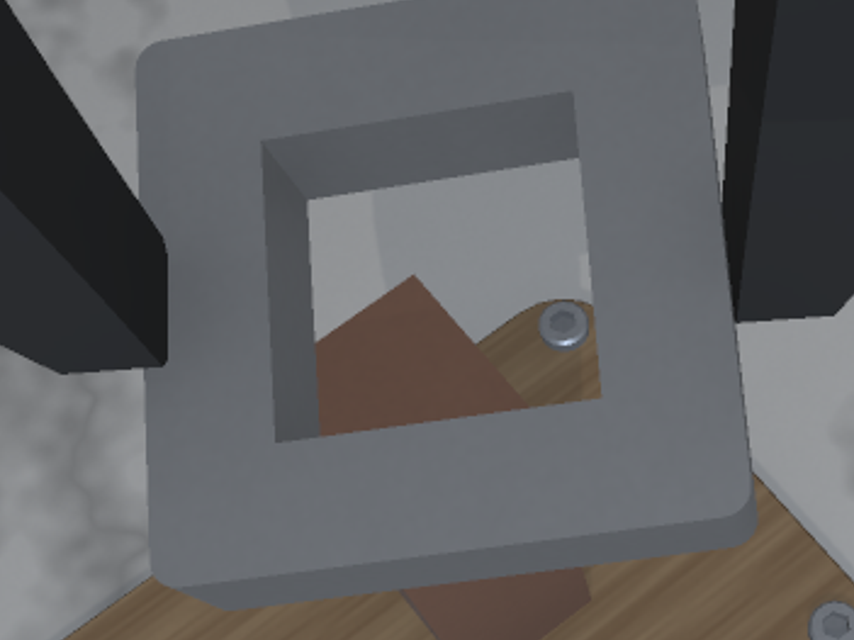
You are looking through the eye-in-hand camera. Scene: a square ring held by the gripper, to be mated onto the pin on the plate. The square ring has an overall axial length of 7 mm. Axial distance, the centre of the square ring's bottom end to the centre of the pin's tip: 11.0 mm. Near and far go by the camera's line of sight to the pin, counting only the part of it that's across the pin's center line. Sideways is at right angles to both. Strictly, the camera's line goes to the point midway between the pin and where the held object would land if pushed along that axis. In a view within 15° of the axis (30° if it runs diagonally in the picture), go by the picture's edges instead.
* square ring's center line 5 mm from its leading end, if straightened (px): (444, 274)
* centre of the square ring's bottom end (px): (459, 316)
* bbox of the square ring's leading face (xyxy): [189, 27, 761, 614]
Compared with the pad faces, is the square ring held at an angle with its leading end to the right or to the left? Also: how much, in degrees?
right, 8 degrees
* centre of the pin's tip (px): (390, 401)
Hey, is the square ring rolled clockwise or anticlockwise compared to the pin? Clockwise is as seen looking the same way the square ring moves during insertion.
clockwise
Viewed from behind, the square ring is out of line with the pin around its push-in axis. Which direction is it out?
Clockwise
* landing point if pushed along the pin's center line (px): (488, 393)
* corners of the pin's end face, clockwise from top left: (247, 390), (413, 273), (535, 413), (365, 538)
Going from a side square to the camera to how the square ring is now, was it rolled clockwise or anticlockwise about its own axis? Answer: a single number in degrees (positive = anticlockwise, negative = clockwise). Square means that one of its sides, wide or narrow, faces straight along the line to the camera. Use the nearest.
-27
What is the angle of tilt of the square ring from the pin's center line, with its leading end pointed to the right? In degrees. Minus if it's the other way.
7
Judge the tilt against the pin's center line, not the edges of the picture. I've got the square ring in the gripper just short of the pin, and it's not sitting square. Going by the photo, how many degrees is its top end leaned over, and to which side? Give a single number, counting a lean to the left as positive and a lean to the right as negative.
7°
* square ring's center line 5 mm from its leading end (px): (437, 282)
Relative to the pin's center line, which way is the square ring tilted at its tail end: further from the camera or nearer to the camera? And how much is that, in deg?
nearer, 4 degrees
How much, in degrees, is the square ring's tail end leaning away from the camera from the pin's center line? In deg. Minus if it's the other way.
-4
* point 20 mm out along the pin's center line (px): (308, 247)
